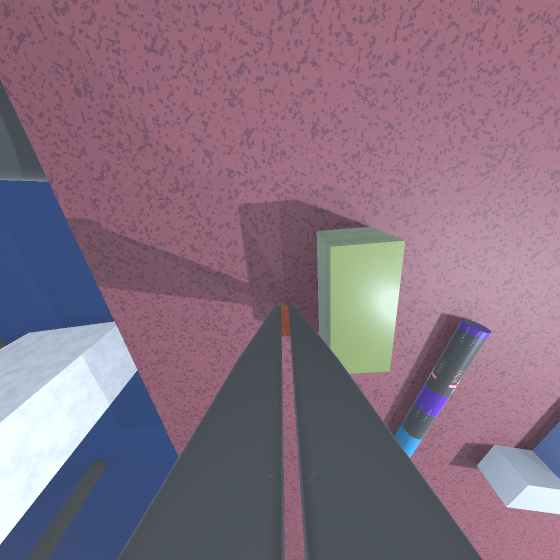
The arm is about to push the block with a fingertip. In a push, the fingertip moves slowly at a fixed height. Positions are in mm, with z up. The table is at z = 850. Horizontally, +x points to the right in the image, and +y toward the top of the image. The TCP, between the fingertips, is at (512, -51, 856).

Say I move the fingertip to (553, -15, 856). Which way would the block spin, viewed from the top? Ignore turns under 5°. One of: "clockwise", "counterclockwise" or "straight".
clockwise

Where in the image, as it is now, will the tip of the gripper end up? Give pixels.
(356, 254)

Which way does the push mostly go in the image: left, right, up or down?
right

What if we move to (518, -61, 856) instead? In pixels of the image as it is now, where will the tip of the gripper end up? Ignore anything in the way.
(293, 321)

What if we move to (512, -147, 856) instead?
(283, 415)

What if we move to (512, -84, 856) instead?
(284, 349)
